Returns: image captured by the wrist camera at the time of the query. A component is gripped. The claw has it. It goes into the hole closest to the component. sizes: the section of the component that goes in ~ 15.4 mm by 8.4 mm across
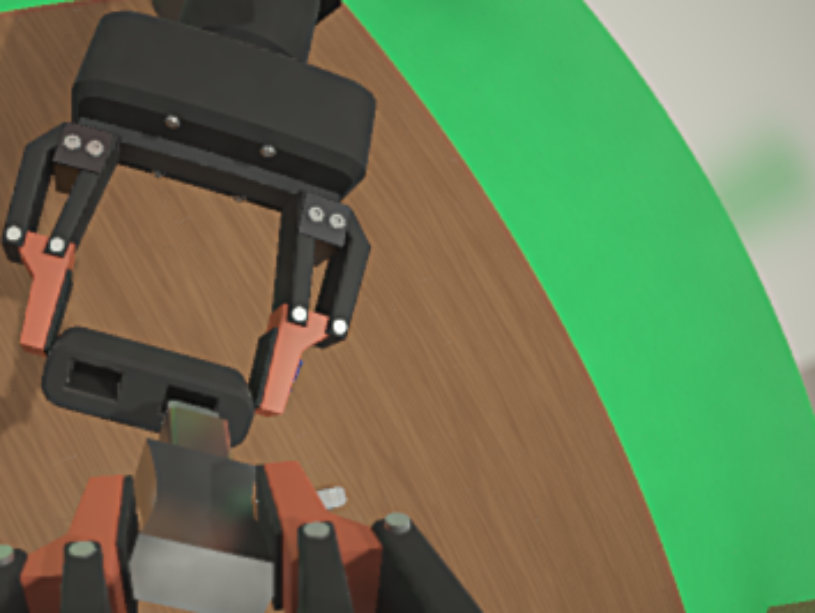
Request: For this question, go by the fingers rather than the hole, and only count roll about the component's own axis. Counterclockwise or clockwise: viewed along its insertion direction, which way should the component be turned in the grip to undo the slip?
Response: It should be turned counterclockwise in the grip.
